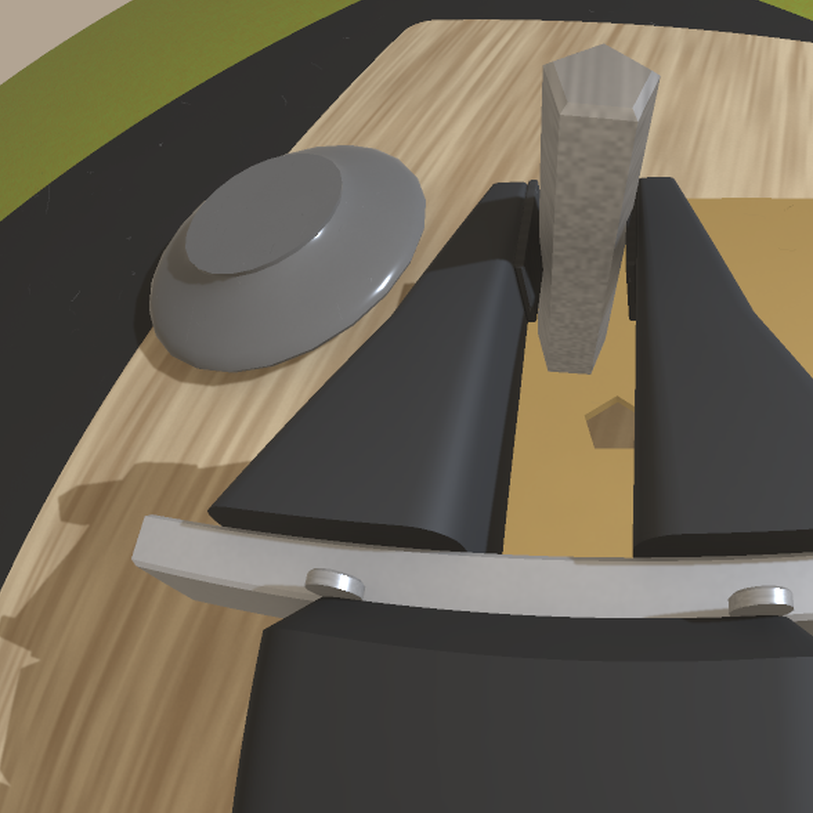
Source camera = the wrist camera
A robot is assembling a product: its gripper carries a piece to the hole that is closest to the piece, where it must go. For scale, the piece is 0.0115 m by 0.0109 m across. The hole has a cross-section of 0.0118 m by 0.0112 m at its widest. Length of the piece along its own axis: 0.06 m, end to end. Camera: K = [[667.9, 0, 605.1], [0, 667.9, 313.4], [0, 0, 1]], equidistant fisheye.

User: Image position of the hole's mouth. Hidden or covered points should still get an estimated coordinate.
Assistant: [616, 424]
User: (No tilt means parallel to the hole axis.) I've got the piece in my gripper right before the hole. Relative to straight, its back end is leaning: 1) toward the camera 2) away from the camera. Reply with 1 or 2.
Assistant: 1
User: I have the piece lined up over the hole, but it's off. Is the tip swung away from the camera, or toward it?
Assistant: Away from the camera.
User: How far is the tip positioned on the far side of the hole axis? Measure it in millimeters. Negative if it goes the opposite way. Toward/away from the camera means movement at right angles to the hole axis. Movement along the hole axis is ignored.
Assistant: +7.5
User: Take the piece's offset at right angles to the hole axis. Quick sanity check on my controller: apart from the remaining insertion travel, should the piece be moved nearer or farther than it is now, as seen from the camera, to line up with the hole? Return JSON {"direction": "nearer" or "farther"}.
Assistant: {"direction": "nearer"}
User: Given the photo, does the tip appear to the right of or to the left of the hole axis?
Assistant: Left
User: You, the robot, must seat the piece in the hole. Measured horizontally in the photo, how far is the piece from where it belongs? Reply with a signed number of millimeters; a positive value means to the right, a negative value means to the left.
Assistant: -5.9 mm
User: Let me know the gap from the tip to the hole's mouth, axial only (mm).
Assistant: 14.5
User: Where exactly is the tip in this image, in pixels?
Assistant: [570, 348]
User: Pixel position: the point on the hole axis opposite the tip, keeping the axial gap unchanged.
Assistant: [611, 379]
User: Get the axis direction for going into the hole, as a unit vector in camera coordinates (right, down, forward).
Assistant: [0.07, 0.64, 0.77]
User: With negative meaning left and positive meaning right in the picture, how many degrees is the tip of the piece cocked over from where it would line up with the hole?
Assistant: -7°
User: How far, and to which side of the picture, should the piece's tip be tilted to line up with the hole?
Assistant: 7° to the right
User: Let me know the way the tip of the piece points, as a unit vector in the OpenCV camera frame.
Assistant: [-0.09, 0.47, 0.88]
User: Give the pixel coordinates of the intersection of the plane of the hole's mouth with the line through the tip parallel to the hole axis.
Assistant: [579, 394]
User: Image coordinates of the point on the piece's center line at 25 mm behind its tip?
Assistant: [579, 271]
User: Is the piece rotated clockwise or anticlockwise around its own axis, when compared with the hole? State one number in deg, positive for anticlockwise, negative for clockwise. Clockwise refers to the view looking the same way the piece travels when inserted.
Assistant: 0
